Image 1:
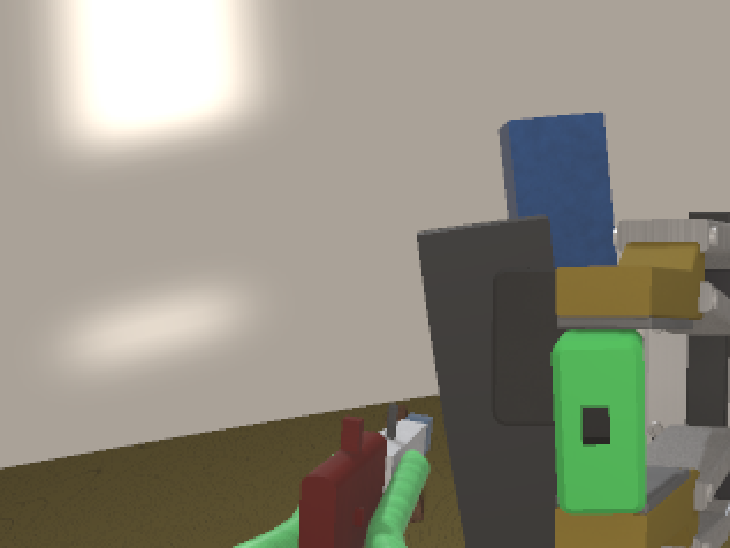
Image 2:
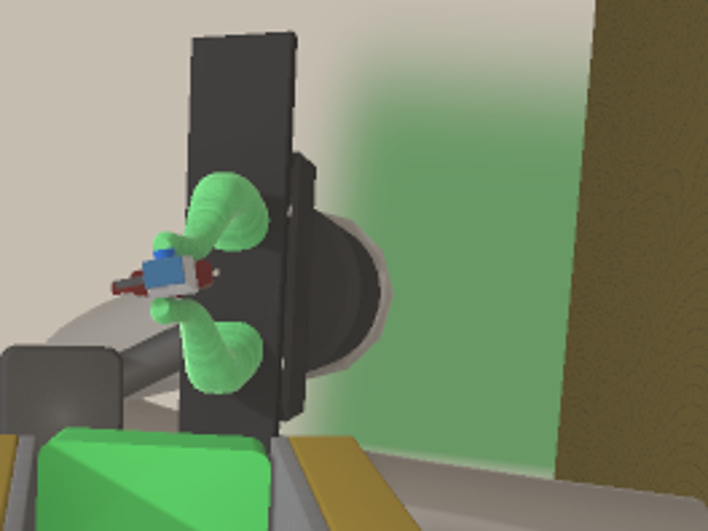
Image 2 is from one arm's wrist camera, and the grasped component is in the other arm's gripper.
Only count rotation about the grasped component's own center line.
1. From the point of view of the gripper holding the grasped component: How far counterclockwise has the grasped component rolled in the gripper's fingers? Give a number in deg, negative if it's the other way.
-10.2
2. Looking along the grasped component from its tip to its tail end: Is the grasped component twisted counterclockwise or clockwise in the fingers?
Counterclockwise
